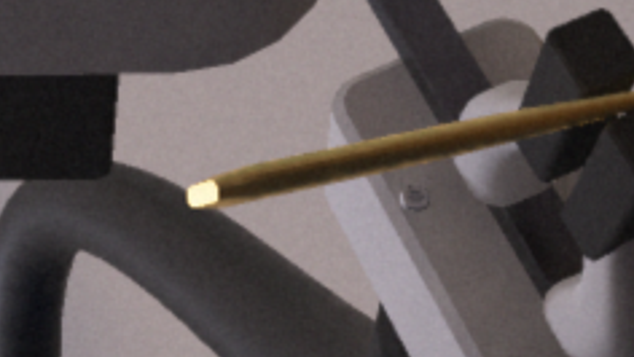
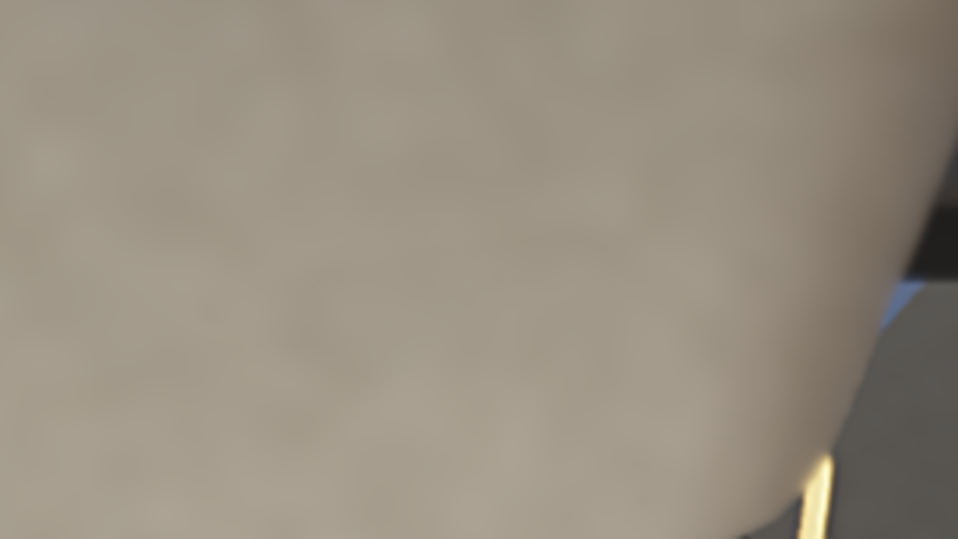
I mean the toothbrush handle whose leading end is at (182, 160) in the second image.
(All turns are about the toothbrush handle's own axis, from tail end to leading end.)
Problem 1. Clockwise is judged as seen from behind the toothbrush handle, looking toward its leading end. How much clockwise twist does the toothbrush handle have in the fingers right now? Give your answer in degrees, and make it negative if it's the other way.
-25

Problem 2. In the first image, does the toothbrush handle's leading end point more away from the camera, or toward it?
Toward

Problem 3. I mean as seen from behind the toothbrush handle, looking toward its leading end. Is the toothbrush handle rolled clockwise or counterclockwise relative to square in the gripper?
Counterclockwise

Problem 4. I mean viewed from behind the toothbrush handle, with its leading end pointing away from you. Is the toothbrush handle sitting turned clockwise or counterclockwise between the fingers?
Counterclockwise

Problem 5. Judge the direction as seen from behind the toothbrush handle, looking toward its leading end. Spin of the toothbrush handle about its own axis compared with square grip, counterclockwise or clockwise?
Counterclockwise
